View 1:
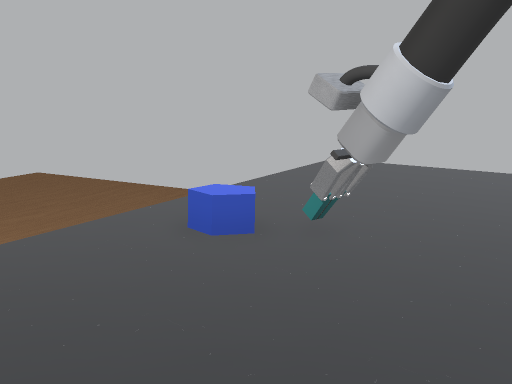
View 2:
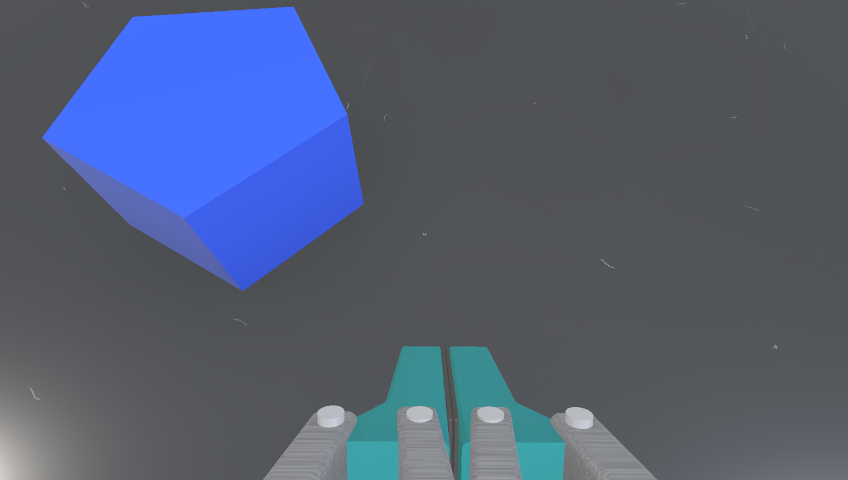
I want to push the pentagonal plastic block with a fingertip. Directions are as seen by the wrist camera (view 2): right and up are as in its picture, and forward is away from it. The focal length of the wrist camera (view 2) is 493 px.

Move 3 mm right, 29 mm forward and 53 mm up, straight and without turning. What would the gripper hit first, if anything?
Nothing

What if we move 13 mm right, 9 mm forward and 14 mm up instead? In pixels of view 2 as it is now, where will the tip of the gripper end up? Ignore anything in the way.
(491, 318)
